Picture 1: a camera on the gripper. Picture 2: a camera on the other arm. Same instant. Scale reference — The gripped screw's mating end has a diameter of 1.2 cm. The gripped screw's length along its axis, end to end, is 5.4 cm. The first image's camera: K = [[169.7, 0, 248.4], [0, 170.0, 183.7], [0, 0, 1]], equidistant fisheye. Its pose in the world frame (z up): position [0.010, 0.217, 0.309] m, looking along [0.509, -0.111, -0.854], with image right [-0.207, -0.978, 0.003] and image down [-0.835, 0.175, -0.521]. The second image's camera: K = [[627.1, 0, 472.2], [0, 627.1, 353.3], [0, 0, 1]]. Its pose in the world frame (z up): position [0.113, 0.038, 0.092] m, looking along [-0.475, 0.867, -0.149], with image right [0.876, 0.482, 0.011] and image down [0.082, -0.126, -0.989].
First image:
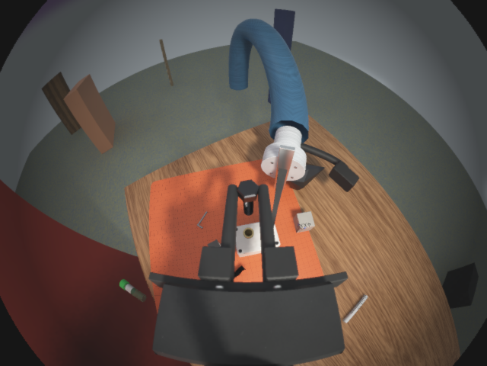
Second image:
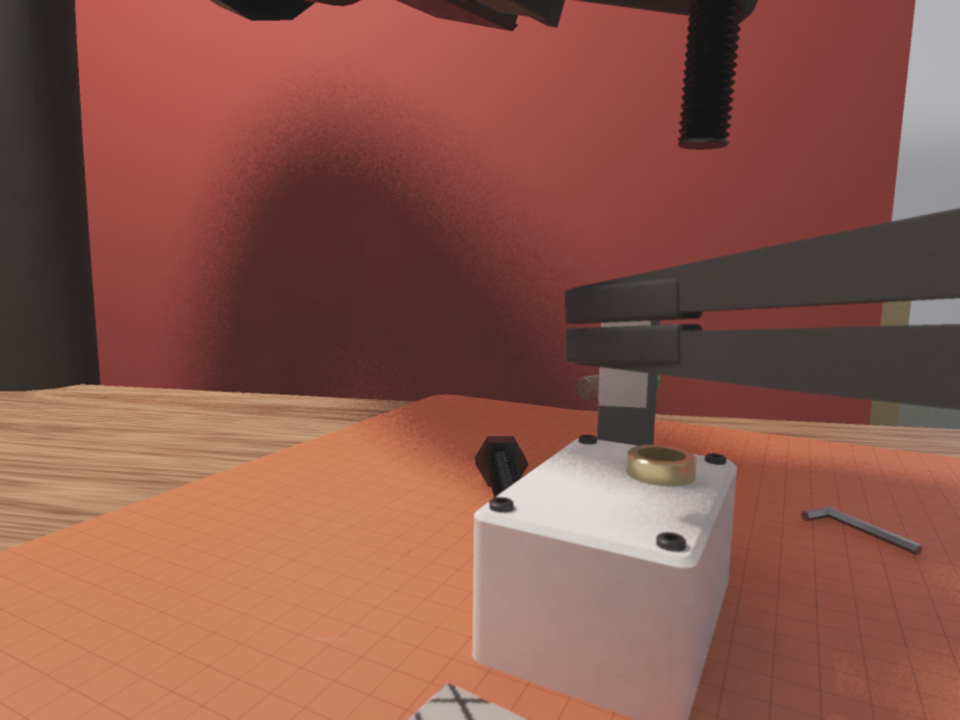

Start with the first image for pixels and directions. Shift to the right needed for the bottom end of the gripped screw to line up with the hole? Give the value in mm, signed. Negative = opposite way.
0.1
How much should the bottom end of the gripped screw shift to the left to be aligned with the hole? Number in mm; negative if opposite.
-0.1
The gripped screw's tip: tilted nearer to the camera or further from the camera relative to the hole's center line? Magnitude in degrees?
Nearer, 1°
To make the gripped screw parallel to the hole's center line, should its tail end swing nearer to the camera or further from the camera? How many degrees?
Nearer, 1°
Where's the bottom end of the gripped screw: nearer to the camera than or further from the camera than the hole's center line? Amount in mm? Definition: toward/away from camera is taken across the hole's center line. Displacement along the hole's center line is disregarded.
Further, 5.8 mm
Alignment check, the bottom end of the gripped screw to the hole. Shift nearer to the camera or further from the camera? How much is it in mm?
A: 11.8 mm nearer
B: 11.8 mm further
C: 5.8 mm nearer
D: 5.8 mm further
C
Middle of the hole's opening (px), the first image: (248, 232)
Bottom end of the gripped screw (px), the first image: (248, 211)
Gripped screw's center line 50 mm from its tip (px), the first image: (247, 190)
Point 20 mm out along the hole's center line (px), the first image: (248, 229)
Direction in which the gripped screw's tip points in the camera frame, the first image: [0.01, 0.54, 0.84]
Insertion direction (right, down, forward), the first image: [0.00, 0.52, 0.85]
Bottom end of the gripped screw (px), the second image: (702, 145)
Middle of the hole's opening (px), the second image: (661, 454)
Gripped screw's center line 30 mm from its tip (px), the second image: (715, 10)
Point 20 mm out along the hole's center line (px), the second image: (665, 379)
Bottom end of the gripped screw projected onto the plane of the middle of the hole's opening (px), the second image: (682, 458)
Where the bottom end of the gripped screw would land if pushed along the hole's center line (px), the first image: (248, 229)
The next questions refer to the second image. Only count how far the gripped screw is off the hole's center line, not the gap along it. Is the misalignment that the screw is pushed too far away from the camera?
No
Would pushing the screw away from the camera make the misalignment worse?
No
